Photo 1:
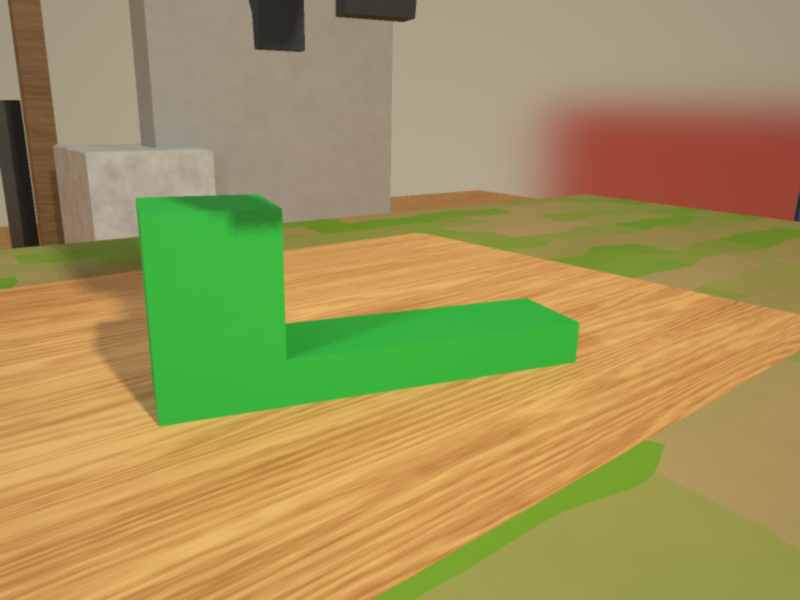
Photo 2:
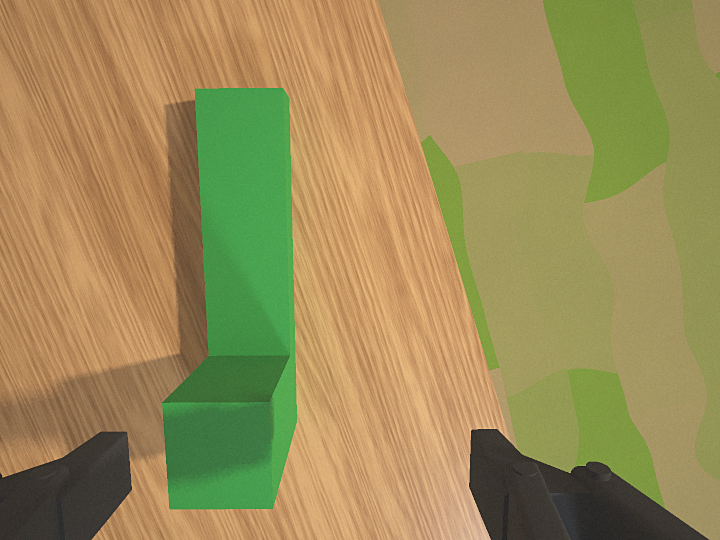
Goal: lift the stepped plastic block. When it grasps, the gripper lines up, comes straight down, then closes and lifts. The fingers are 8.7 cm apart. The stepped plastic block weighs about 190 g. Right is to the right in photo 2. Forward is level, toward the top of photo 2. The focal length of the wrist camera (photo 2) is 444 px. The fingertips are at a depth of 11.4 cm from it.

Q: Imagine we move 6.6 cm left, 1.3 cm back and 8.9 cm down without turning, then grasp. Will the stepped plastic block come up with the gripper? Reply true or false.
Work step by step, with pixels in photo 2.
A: Open fingertips: (83, 378) and (275, 377)
Their height above the table: 3.3 cm
Way in: a finger hits the stepped plastic block at (258, 435).
Answer: false

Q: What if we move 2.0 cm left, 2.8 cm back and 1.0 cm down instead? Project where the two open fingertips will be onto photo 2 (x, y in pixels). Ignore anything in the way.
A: (84, 531) and (388, 529)

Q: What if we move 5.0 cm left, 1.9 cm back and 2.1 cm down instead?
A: (6, 480) and (290, 478)

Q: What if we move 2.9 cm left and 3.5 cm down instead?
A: (95, 402) and (357, 401)

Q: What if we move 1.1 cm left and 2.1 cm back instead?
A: (94, 535) and (426, 532)

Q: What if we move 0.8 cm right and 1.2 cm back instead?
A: (165, 505) and (500, 502)

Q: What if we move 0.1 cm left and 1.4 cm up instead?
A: (91, 497) and (480, 495)
